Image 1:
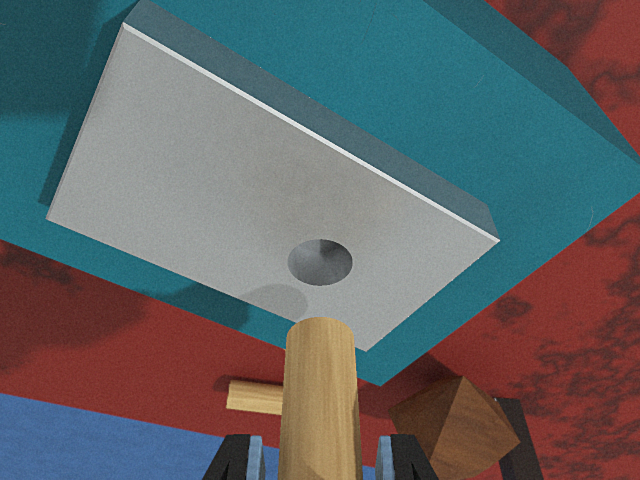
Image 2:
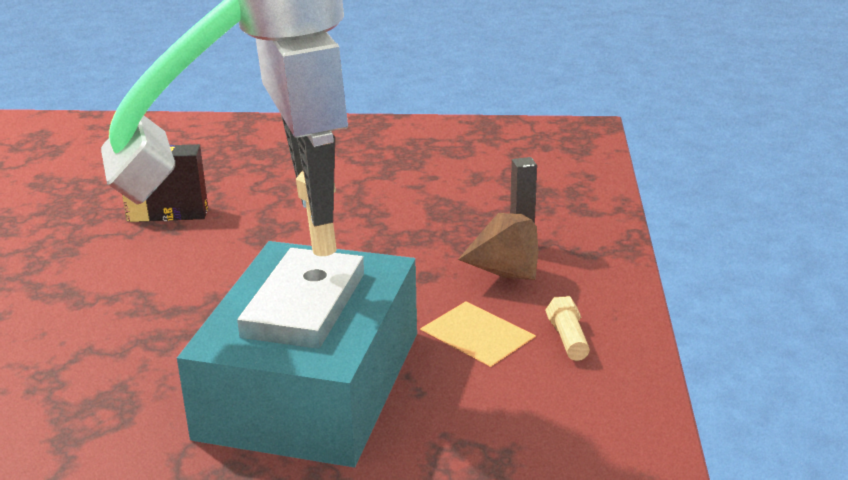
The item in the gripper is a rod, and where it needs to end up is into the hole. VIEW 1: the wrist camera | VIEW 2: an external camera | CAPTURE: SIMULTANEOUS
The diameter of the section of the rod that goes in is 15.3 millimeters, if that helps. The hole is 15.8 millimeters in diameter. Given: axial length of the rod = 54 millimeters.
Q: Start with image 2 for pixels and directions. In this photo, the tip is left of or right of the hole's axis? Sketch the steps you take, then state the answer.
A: Tip at (324, 250), hole at (315, 275)
Gap along the axis ≈ 17.0 mm
Pushed straight in, it lands at (326, 273)
Its miss has a component of 11.3 px right
Scale that way ≈ 1.55 px/mm
Offset = 11.3 / 1.55 = 7.3 mm
Answer: Right
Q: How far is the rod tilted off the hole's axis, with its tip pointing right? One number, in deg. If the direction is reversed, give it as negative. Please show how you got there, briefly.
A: Tip at (324, 250)
10 mm back along its center line: (322, 236)
If it were straight, that would be at (323, 236)
The difference has a component of 0.8 px left
At about 1.58 px/mm, that's 0.8 / 1.58 = 0.5 mm
Its tail end leans asin(0.5 / 10) = 3° that way, so its tip points right
Answer: +3
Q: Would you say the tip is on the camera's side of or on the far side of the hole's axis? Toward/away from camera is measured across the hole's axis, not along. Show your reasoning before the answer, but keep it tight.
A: Image 2: tip at (324, 250), hole at (315, 275)
Image 1: tip at (320, 339), hole at (320, 263)
Let g be the gap along the axis, d the offset away from image 2's camera, and s the offset to the right in image 2
s ≈ 7.3 mm
In image 2 it looks 15.4 mm out along the axis: 0.86 g + 0.51 d = 15.4
In image 1 it looks 0.2 mm across the axis (right is positive): 0.98 d - 0.2 s = 0.2
Solving: g = 16.9 mm, d = 1.7 mm
Answer: Far side
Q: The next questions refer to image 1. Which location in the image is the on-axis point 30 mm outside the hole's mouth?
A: (319, 370)
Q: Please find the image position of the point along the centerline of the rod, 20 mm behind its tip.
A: (320, 419)
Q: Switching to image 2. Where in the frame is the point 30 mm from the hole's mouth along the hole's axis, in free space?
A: (311, 234)
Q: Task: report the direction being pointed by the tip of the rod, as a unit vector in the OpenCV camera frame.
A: [0.07, 0.87, 0.50]
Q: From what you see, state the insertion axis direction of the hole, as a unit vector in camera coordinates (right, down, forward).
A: [0.02, 0.87, 0.49]
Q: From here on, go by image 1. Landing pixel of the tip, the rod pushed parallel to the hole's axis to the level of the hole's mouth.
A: (320, 284)
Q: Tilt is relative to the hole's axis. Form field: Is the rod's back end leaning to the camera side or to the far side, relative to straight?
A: The back end leans 3° to the camera side.
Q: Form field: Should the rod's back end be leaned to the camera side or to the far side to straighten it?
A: The back end should be leaned 3° to the far side.
